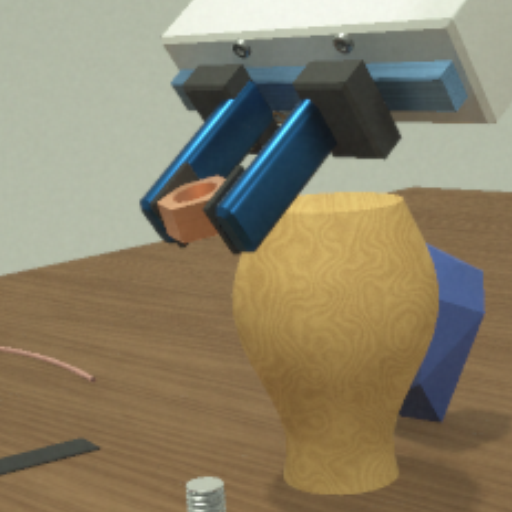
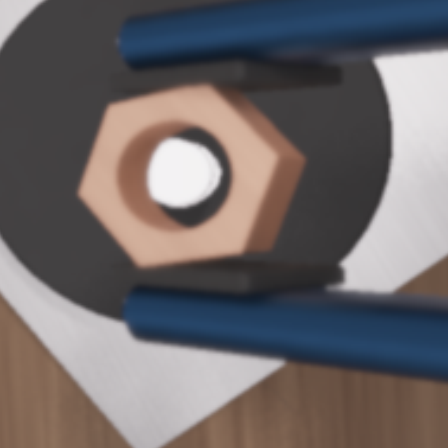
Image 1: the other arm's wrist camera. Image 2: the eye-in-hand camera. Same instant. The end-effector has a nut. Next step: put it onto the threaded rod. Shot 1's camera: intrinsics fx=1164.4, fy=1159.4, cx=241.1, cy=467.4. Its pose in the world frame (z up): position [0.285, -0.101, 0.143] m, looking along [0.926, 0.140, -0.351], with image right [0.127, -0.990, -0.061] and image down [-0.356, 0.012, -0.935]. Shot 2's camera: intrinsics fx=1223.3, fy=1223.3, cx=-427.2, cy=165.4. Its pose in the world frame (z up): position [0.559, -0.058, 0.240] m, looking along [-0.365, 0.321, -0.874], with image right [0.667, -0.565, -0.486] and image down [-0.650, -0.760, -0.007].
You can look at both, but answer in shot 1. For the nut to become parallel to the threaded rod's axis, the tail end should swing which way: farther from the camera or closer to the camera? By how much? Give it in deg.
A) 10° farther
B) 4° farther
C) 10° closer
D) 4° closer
A
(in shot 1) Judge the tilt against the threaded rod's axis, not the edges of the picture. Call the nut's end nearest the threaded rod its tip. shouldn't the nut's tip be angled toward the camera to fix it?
yes
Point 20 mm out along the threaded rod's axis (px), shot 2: (167, 172)
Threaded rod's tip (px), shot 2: (175, 172)
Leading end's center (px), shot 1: (206, 226)
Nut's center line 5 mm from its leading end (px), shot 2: (186, 176)
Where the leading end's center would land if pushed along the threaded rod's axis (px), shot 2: (220, 177)
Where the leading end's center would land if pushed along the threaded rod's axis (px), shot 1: (224, 477)
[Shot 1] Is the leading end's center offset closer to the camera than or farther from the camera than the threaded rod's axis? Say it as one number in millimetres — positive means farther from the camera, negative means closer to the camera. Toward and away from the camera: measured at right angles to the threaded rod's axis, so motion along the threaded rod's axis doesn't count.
3.2
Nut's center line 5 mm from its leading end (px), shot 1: (199, 206)
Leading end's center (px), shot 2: (205, 178)
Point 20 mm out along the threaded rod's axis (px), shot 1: (198, 407)
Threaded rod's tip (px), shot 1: (204, 483)
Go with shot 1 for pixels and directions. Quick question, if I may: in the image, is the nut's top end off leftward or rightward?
It is off 14° leftward.
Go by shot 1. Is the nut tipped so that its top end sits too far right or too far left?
left
